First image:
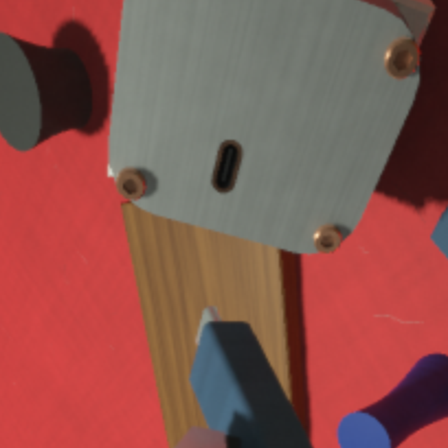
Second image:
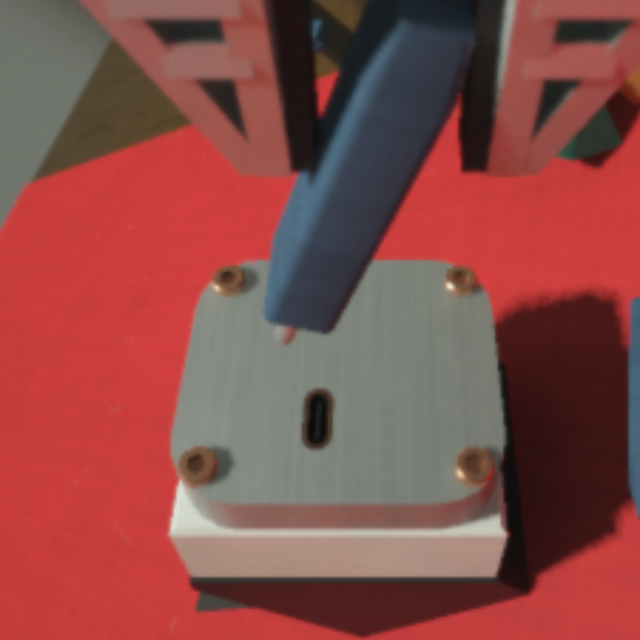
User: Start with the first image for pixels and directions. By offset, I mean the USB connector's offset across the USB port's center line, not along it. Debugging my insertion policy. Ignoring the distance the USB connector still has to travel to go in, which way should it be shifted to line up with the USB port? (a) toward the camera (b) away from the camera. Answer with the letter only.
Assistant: a

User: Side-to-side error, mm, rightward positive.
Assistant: -2.0 mm

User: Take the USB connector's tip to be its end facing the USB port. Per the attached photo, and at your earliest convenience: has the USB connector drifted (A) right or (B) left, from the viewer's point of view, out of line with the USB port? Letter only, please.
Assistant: B

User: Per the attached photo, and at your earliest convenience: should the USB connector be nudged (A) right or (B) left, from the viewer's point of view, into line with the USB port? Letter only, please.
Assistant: A

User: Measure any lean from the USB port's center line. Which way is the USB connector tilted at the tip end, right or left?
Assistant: Left

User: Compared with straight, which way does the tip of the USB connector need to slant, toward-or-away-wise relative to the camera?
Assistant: Away from the camera

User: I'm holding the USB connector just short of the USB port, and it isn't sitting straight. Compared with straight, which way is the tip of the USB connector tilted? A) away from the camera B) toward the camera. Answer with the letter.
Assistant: B

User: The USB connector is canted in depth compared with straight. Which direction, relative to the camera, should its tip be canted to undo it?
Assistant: Away from the camera
